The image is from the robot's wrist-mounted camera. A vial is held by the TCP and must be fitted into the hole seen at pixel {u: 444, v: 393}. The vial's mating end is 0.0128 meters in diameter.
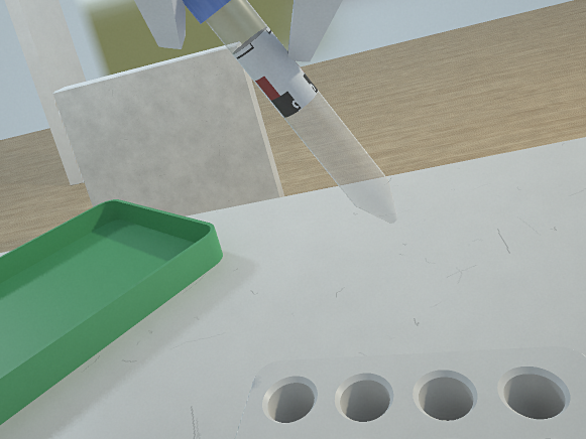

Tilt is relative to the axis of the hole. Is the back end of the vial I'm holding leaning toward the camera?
Yes.
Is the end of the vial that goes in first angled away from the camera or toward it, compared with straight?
away
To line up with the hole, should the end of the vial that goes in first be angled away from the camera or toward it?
toward
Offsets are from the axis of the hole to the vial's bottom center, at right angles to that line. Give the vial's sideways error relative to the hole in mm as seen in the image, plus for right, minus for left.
-2 mm
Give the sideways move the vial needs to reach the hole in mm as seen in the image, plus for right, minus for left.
+2 mm
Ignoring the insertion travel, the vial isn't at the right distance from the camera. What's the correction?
Bring it closer to the camera.
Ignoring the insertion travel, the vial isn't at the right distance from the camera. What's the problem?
It's too far from the camera.
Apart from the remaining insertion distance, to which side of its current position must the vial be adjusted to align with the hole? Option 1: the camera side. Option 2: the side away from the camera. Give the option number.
1
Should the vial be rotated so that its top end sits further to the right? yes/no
yes
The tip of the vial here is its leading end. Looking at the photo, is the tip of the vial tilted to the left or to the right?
To the right.
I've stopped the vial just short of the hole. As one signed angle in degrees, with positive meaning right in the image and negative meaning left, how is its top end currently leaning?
-22°
